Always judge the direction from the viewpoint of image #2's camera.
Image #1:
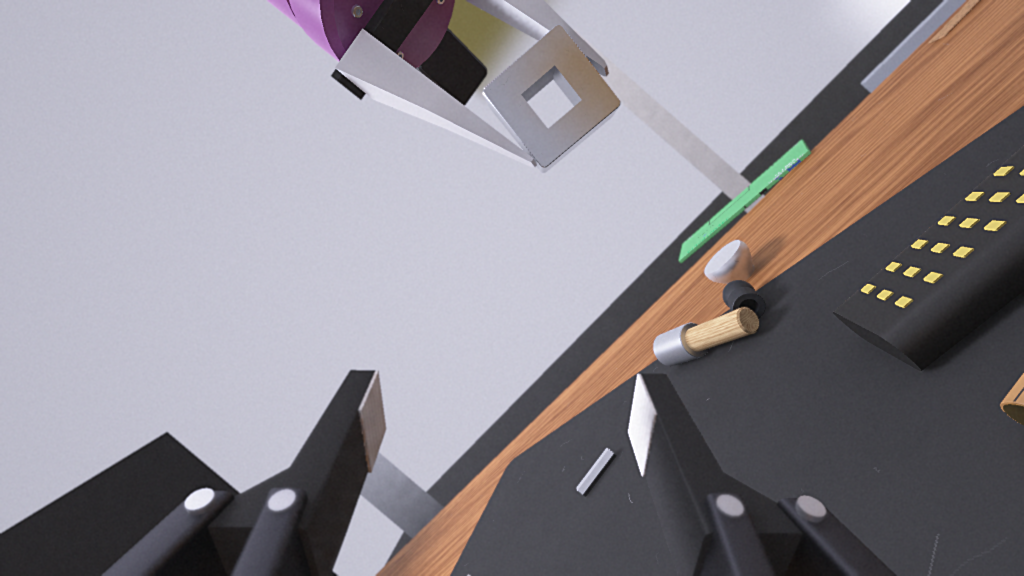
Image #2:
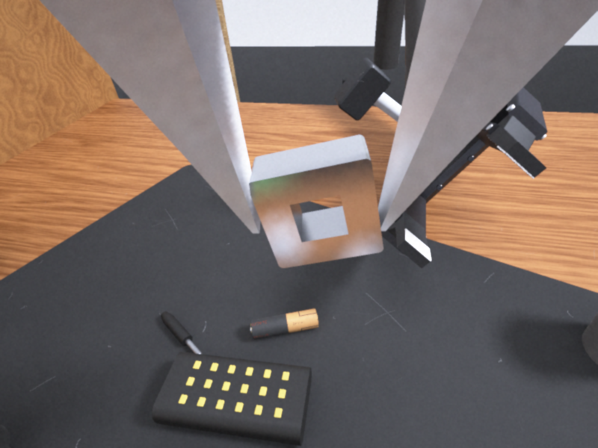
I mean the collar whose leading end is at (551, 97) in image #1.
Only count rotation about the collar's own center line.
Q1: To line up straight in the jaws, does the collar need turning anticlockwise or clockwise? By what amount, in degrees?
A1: 12.0 degrees clockwise
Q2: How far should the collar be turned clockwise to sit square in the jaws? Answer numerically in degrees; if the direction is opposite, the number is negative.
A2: 12.0
